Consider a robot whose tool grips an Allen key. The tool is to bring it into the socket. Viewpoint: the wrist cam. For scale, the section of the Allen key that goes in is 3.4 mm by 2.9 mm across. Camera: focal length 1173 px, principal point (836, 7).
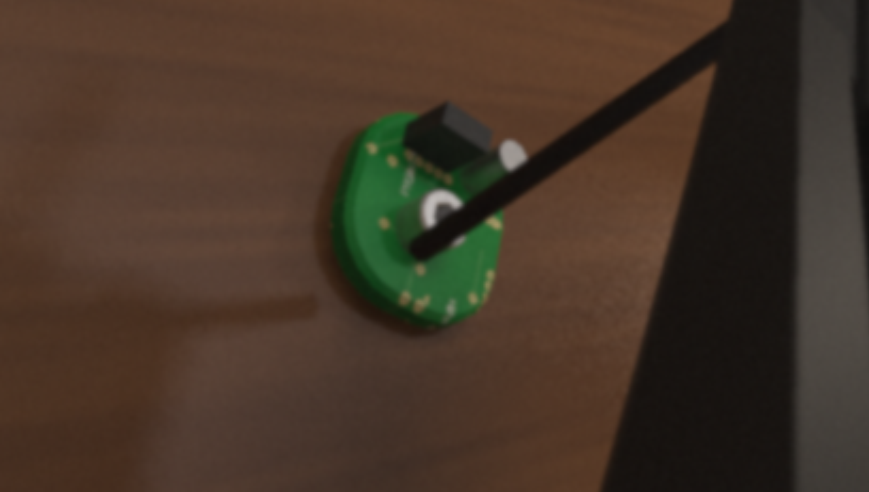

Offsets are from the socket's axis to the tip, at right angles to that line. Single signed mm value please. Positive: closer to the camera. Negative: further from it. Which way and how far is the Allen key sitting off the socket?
9.9

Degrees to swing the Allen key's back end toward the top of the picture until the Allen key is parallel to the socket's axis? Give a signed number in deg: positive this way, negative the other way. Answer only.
-8.2

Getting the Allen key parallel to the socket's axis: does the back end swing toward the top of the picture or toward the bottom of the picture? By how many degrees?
8.2 degrees down

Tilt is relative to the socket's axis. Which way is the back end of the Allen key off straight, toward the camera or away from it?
Away from the camera, by 9.8°.

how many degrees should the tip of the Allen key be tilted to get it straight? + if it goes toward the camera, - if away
-9.8°
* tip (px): (417, 252)
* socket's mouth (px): (446, 217)
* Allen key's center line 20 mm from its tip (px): (541, 166)
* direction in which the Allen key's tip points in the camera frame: [-0.81, 0.55, 0.20]
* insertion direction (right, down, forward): [-0.83, 0.41, 0.37]
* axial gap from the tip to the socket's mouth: 2.6 mm
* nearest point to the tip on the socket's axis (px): (460, 210)
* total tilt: 12.8 degrees
